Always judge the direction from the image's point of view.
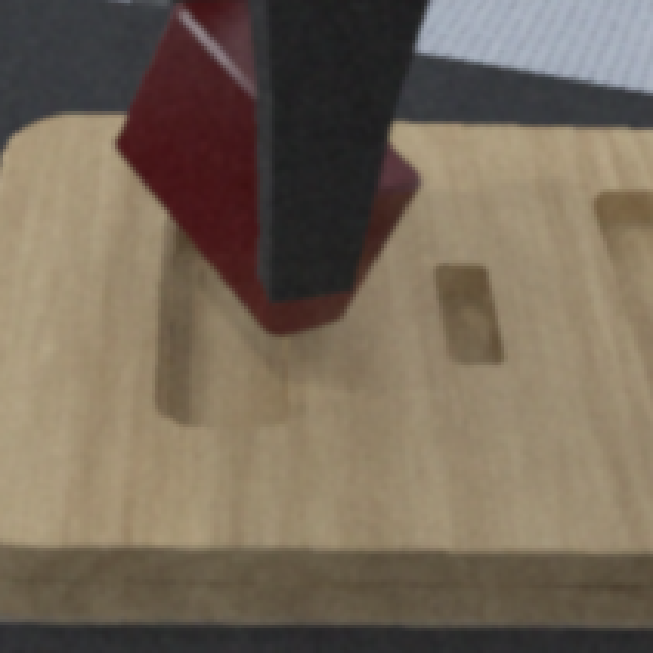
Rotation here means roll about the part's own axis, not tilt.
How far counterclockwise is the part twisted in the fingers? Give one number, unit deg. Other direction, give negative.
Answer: 24
